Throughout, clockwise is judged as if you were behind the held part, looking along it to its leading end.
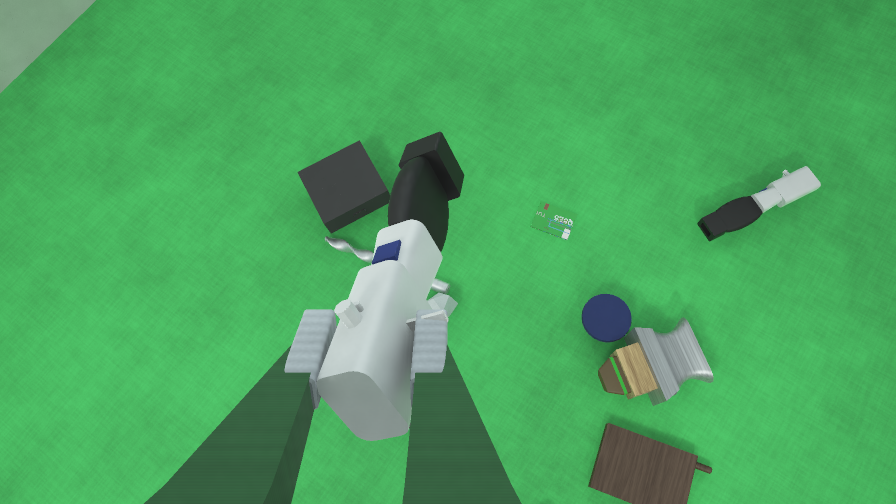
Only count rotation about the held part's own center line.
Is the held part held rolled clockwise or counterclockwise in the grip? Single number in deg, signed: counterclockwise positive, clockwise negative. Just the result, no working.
26
